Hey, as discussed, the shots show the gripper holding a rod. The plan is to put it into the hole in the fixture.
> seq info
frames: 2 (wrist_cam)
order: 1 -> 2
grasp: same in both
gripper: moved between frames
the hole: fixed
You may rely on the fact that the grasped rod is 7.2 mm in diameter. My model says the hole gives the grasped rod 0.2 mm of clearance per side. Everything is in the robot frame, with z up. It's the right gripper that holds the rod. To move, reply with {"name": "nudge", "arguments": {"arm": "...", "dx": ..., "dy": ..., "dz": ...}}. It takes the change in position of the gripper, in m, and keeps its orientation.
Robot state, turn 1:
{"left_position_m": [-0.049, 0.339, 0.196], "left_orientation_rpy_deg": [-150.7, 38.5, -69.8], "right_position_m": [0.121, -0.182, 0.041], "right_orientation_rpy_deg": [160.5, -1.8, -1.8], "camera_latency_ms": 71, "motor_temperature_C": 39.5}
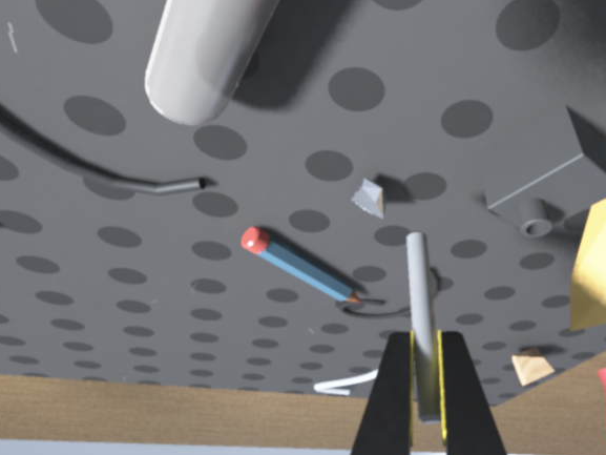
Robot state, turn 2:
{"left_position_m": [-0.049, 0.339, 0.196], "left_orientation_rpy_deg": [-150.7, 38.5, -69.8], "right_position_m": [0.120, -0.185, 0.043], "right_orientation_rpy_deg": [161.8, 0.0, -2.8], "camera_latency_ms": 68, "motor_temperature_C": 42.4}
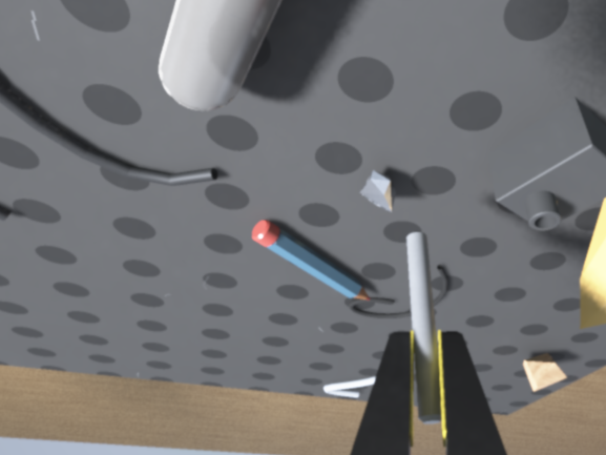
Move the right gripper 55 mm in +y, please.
{"name": "nudge", "arguments": {"arm": "right", "dx": 0.000, "dy": 0.055, "dz": 0.000}}

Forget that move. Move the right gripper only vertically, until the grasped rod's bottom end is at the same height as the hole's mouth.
{"name": "nudge", "arguments": {"arm": "right", "dx": 0.000, "dy": 0.000, "dz": -0.003}}

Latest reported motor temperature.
42.4 C
